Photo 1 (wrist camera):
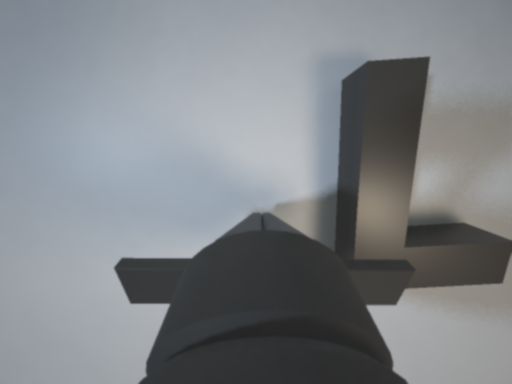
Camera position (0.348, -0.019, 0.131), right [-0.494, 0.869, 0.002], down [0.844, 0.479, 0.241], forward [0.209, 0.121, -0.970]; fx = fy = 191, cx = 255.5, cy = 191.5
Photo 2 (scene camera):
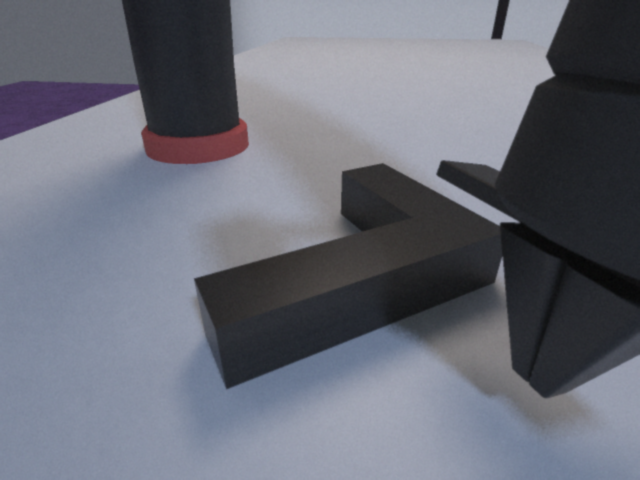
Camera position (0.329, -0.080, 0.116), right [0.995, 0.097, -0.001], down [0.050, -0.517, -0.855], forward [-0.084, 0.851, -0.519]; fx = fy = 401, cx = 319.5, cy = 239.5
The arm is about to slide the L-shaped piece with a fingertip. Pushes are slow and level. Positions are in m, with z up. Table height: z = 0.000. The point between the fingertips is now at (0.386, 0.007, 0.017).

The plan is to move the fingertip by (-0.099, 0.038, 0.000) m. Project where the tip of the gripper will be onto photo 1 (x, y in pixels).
(412, 104)

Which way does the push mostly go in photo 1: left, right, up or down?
right

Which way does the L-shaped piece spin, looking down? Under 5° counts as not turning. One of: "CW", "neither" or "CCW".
CW
